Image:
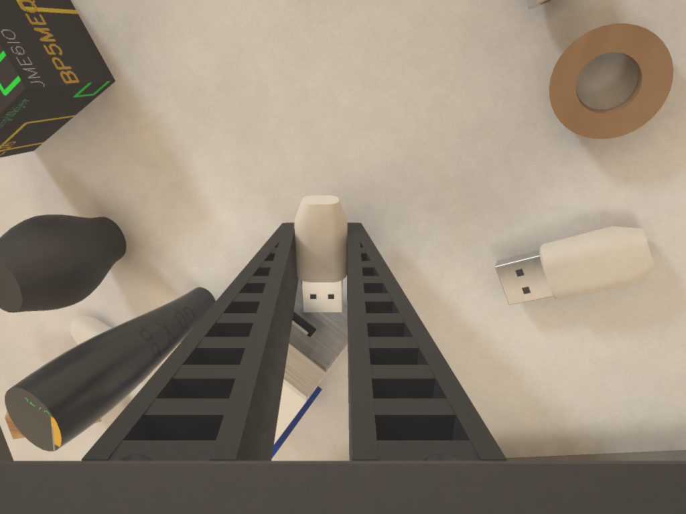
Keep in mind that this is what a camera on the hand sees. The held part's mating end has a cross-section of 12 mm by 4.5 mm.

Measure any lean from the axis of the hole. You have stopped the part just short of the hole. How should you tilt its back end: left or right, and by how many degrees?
Right, 29°
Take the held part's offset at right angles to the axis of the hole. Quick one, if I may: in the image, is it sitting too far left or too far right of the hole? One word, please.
right
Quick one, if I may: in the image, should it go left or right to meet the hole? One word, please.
left
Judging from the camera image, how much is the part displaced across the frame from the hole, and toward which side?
4.5 mm toward the right
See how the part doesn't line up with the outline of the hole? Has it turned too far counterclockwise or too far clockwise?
counterclockwise
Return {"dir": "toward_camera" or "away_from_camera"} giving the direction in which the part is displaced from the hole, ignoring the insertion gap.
{"dir": "away_from_camera"}
